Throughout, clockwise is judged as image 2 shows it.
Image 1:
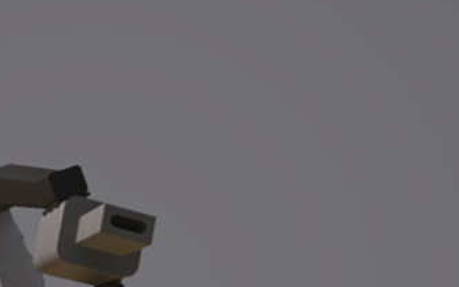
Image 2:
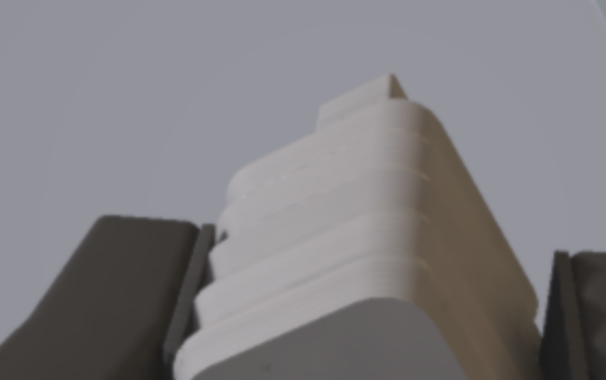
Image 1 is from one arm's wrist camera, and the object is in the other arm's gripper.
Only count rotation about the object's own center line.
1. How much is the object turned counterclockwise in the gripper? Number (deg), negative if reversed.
32
